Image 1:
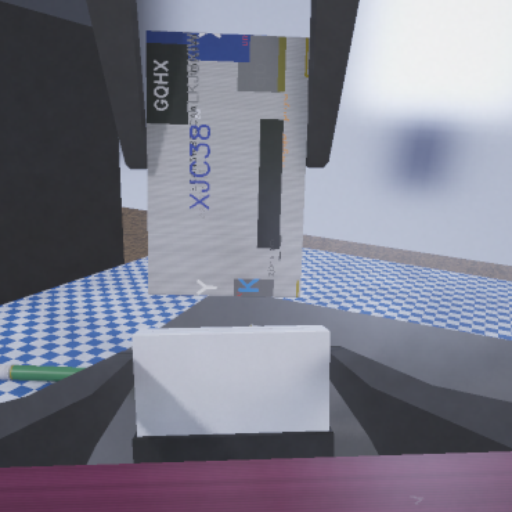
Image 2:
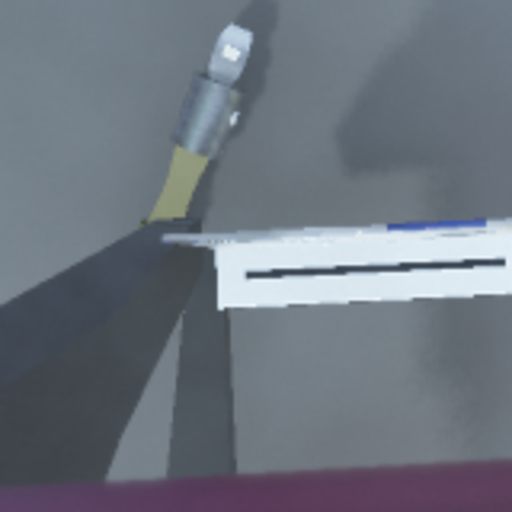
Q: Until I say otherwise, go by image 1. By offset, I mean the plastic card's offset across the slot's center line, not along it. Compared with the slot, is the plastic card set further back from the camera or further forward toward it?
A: Further back

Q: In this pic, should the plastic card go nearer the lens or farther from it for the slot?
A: Nearer

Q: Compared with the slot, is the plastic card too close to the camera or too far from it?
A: Too far

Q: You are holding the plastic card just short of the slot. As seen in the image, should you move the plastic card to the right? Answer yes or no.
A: Yes

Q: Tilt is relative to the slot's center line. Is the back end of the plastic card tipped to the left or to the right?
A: right
